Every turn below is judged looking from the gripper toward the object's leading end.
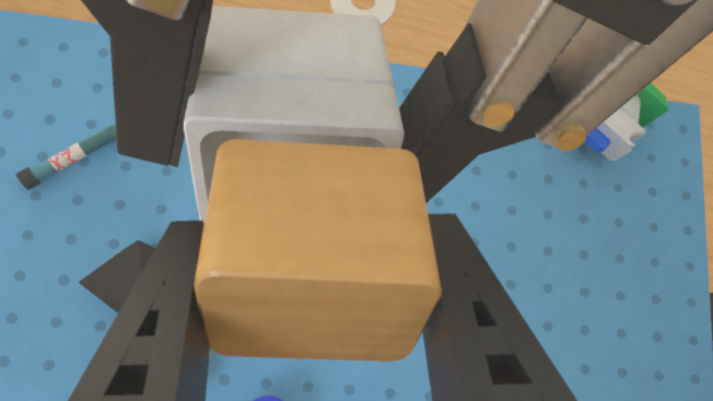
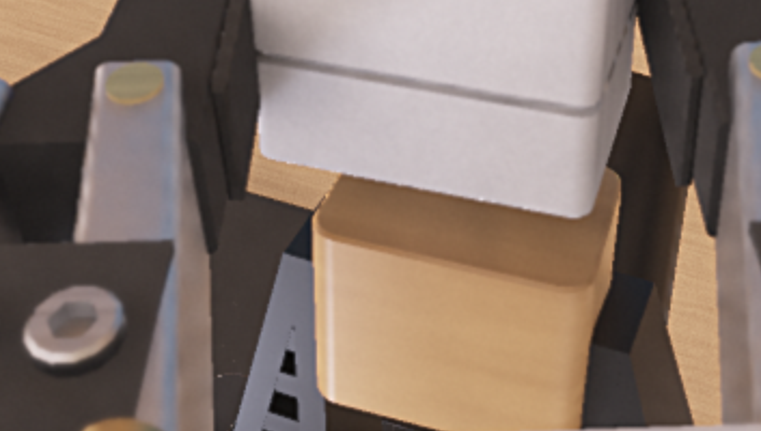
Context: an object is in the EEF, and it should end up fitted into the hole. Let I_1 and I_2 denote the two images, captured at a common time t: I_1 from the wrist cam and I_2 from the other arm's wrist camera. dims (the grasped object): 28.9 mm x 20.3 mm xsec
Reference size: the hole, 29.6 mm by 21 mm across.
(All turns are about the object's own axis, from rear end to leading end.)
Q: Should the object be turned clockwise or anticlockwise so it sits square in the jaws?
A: Anticlockwise

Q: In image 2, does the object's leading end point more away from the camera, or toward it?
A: Toward
